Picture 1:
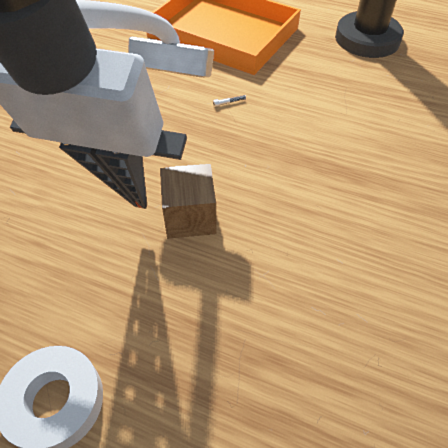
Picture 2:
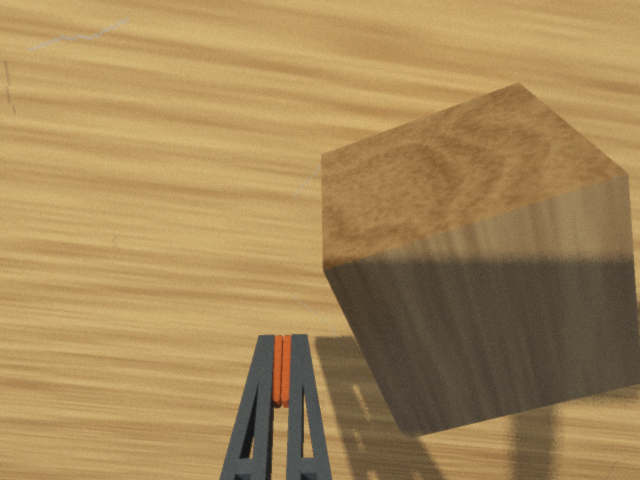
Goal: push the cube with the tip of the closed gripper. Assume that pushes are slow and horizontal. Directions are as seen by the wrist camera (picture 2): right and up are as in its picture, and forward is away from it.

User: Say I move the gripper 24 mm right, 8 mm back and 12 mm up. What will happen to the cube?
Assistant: It slides along with almost no turn.
